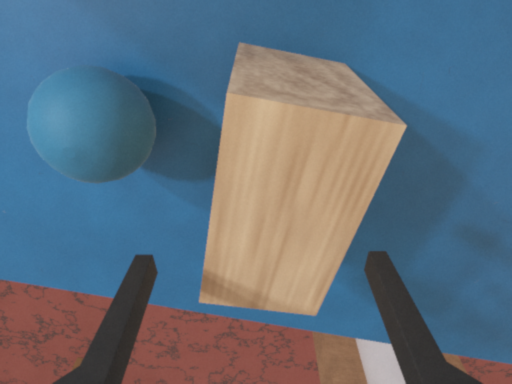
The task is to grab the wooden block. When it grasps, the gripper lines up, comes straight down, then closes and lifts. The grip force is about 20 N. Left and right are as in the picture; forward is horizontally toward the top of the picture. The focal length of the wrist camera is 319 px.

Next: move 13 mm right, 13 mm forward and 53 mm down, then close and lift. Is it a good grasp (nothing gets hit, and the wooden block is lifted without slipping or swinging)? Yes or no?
Yes
